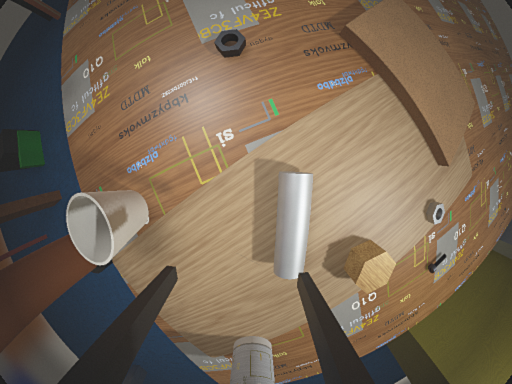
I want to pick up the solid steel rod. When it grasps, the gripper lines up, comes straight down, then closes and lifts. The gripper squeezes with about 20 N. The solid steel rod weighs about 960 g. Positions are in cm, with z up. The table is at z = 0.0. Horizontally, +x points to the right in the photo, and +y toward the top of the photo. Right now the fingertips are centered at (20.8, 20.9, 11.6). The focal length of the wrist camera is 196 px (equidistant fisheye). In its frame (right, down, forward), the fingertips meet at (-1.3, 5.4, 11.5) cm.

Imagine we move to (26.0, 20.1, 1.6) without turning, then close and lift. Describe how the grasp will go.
It's held firmly, and lifts cleanly.

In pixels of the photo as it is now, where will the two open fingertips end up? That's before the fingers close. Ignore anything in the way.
(254, 231) and (322, 232)

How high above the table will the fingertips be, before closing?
1.6 cm
